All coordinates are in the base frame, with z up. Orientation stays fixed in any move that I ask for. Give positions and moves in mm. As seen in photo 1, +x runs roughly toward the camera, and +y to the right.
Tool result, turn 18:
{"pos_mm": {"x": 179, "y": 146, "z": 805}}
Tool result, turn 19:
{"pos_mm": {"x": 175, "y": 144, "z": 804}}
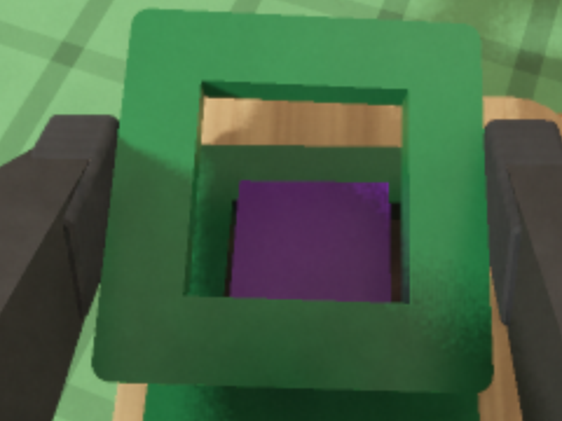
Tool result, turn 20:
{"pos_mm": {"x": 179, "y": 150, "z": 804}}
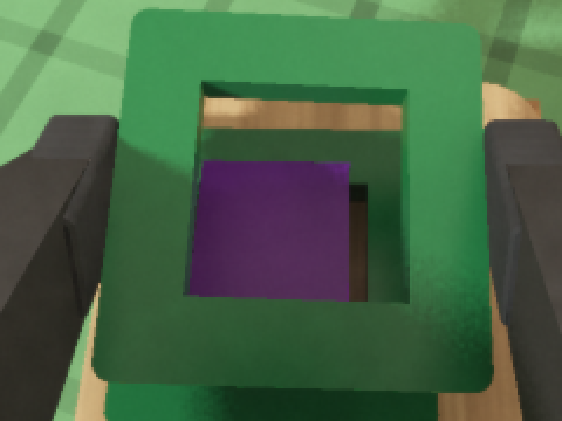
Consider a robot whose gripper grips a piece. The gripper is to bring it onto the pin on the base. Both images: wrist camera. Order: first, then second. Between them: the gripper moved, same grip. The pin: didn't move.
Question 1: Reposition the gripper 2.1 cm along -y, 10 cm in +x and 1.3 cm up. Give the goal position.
{"x": 279, "y": 129, "z": 817}
